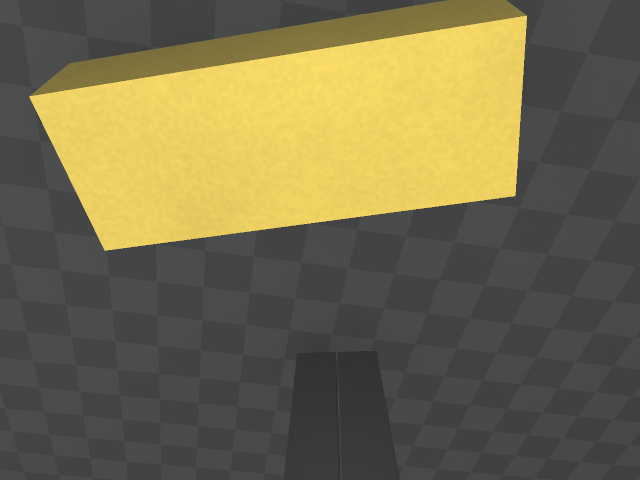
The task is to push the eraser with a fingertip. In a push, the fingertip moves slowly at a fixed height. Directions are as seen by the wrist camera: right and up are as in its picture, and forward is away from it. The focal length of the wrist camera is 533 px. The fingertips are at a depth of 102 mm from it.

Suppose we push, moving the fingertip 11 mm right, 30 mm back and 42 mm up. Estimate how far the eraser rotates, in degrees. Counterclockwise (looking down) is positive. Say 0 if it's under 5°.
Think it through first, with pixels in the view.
The push goes from (337, 372) to (428, 120).
In the view, it goes mostly up.
The center of mass is at (289, 128).
The push's line passes right of the center of mass.
Pushing up, right of the center of mass, turns it counterclockwise.
Answer: 27

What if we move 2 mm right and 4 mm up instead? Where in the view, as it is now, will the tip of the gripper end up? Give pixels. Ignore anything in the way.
(348, 353)
